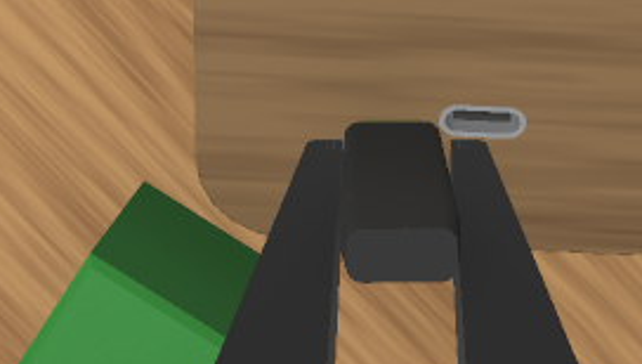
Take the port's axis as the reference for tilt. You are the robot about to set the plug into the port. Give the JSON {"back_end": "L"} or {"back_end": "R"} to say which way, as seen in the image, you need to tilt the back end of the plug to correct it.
{"back_end": "L"}
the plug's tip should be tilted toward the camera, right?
yes
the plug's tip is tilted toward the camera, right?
no
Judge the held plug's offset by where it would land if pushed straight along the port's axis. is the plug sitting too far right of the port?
no
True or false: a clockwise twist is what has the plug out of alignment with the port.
False
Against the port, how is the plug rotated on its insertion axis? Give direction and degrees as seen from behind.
Anticlockwise 3.5°
